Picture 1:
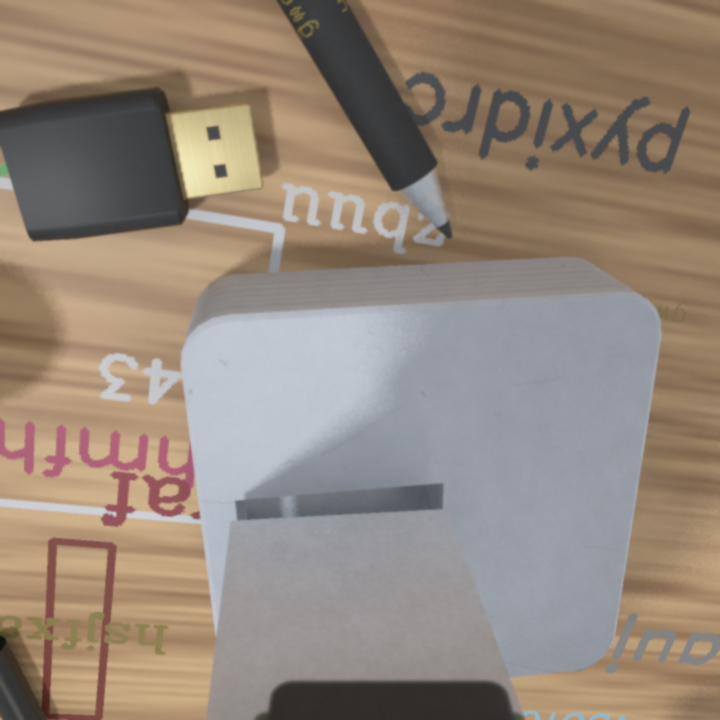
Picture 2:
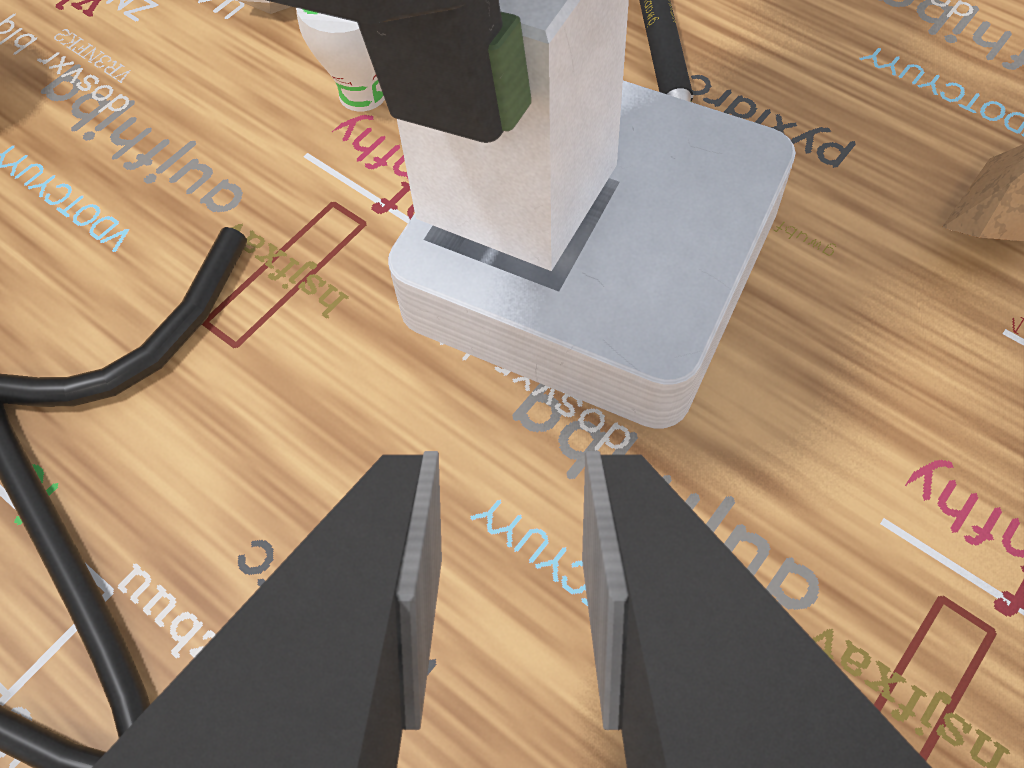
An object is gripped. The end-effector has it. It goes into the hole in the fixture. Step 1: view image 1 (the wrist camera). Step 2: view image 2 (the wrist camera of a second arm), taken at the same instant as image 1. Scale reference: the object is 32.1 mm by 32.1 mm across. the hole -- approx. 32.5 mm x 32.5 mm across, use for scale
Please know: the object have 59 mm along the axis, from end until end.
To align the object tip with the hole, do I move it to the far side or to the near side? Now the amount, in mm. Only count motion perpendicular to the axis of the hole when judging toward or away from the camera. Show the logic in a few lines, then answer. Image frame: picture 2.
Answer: Picture 2: tip at (517, 195), hole at (522, 210)
Picture 1: tip at (340, 597), hole at (343, 575)
Let g be the gap along the axis, d the offset away from picture 2's camera, and s the offset to the right in picture 2
s ≈ -0.9 mm
In picture 2 it looks 3.3 mm out along the axis: 0.63 g + 0.78 d = 3.3
In picture 1 it looks 3.2 mm out along the axis: 0.64 g - 0.71 d - 0.3 s = 3.2
Solving: g = 4.9 mm, d = 0.3 mm
Final answer: Near side, 0.3 mm
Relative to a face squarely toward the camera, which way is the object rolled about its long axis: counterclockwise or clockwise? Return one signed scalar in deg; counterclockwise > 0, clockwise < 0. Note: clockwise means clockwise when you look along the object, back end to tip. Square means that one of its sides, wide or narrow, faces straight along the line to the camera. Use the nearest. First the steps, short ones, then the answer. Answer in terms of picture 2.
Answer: Across its tip, its midline runs from (458, 173) to (580, 218)
Square to the camera, that would run from (449, 199) to (586, 191)
So it's rolled about 30° clockwise
Final answer: -30
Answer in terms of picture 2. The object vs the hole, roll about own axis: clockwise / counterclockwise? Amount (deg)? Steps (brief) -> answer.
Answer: Across its tip, its midline runs from (458, 173) to (580, 218)
Matched to the hole, that would run from (457, 174) to (580, 216)
So it's rolled about 1° clockwise
Final answer: Clockwise, 1 deg
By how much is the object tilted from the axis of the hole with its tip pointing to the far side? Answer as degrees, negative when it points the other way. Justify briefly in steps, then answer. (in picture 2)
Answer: If it were straight, the object would be seen about 40° from end-on
It's seen about 42° from end-on
Its back end leans 42 - 40 = 2° to the far side, so its tip points to the near side
Final answer: -2
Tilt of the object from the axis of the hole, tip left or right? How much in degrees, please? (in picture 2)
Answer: 0 deg
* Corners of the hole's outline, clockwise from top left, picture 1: (234, 500), (443, 482), (438, 641), (251, 661)
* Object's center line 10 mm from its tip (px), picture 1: (345, 643)
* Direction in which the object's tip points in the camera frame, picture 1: [-0.10, -0.36, 0.93]
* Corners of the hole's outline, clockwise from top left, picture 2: (490, 136), (619, 181), (559, 291), (423, 239)
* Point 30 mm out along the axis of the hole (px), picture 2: (518, 111)
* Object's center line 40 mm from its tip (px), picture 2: (509, 45)
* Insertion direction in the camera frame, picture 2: [0.04, 0.48, 0.88]
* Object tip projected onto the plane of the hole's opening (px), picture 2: (518, 209)
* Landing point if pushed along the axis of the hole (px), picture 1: (337, 577)
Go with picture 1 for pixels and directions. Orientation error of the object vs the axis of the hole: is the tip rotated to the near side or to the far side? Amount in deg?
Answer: Far side, 2 deg
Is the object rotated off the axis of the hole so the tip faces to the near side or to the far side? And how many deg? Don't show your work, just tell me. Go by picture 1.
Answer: Far side, 2 deg
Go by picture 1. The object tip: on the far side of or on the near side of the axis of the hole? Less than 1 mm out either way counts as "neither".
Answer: neither
